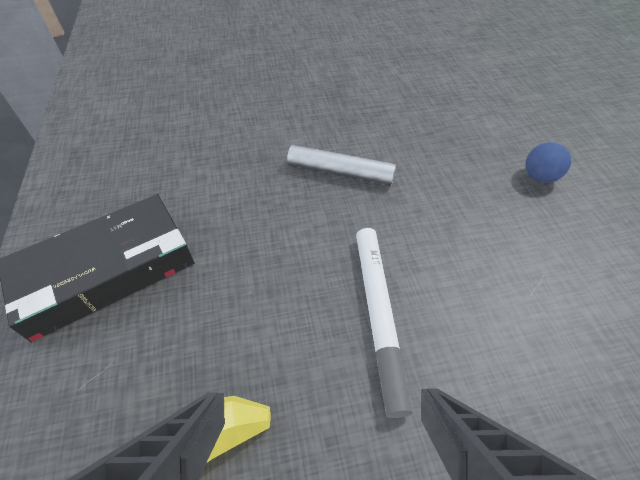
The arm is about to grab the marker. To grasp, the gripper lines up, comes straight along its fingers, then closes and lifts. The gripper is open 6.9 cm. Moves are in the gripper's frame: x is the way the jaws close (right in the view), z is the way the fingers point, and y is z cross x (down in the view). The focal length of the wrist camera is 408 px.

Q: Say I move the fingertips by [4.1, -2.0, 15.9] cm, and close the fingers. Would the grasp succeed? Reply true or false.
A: true

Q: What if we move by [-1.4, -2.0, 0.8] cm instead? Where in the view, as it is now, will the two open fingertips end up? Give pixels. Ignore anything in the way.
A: [191, 345] and [377, 341]

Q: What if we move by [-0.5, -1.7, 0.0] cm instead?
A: [209, 360] and [406, 357]

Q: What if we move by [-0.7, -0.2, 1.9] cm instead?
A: [217, 382] and [391, 379]

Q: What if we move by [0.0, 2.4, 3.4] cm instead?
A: [244, 427] and [401, 424]

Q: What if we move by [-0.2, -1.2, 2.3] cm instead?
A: [232, 354] and [401, 351]

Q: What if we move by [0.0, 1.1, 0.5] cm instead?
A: [228, 431] and [417, 427]

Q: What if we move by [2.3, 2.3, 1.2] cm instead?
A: [293, 451] and [473, 448]

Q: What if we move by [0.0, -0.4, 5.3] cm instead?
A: [249, 351] and [392, 348]
